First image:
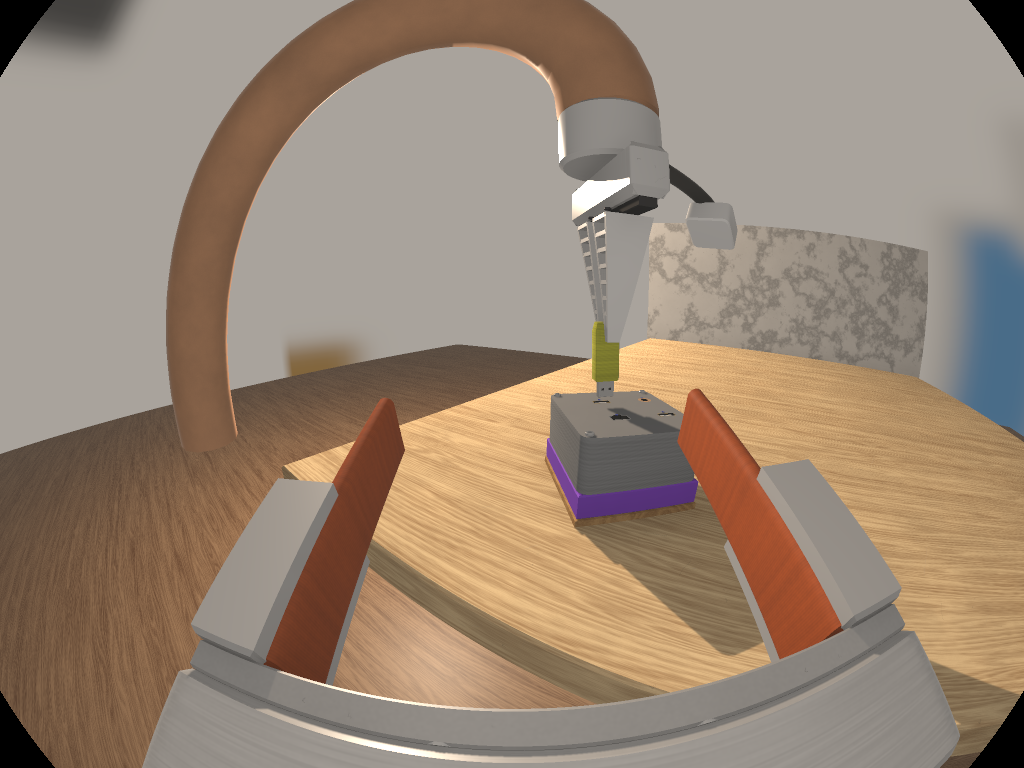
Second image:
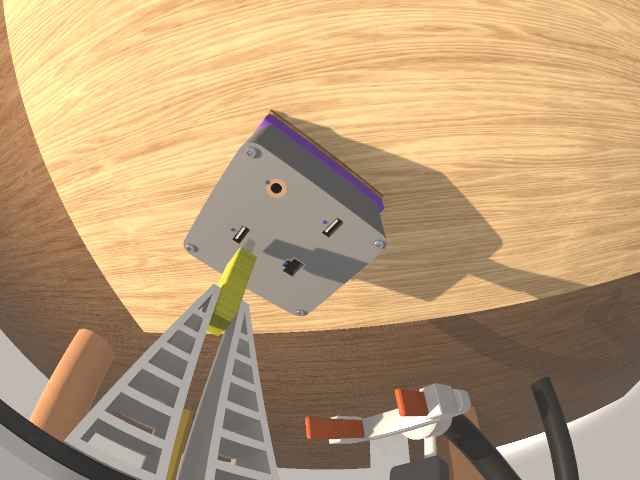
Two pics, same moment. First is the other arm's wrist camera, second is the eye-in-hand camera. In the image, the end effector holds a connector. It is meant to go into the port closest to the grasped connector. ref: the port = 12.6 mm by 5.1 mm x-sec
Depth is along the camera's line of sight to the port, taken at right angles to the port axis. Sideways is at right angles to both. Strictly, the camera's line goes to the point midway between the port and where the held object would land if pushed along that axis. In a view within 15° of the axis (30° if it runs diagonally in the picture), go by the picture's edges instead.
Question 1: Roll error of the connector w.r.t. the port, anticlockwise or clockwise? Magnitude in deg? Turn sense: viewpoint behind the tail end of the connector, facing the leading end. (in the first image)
0 degrees
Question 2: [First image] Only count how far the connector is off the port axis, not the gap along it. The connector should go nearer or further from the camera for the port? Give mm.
Further, 5.6 mm.
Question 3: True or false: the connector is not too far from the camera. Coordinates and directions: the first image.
True
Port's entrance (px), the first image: [601, 402]
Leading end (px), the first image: [604, 396]
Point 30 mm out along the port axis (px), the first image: [603, 362]
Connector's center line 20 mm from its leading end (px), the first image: [605, 368]
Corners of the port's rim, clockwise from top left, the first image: [592, 401], [608, 400], [610, 402], [594, 403]
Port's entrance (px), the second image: [241, 234]
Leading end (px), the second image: [247, 247]
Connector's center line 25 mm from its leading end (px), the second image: [234, 278]
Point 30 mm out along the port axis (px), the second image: [225, 269]
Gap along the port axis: 6.3 mm
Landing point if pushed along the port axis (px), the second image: [250, 240]
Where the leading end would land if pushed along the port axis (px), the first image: [604, 404]
